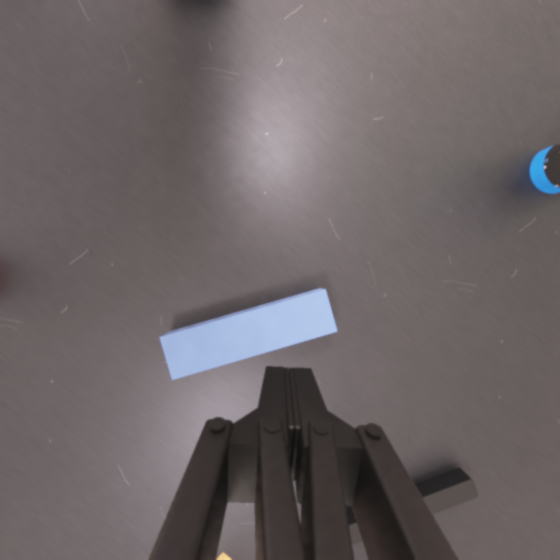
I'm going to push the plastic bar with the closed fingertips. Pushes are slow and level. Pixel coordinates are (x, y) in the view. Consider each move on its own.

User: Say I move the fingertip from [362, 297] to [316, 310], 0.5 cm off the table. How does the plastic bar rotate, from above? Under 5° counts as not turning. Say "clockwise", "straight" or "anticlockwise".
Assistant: straight

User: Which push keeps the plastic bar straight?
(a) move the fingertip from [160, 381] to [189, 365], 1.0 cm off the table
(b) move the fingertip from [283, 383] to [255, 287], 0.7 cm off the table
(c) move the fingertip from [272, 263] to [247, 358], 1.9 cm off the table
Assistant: (a)

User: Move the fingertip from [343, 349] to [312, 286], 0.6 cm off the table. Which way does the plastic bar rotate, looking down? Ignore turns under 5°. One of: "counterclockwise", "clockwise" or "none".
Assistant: counterclockwise

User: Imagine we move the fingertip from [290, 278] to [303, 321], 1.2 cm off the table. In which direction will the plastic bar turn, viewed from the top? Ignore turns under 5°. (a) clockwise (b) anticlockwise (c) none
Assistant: a

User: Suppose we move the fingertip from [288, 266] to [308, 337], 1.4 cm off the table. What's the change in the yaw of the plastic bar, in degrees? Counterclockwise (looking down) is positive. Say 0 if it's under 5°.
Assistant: -35

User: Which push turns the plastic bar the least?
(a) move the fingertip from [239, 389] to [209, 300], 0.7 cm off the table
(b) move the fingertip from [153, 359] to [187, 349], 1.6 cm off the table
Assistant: (b)

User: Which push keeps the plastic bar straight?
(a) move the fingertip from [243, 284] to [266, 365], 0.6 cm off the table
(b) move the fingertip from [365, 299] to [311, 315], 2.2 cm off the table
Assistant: (b)
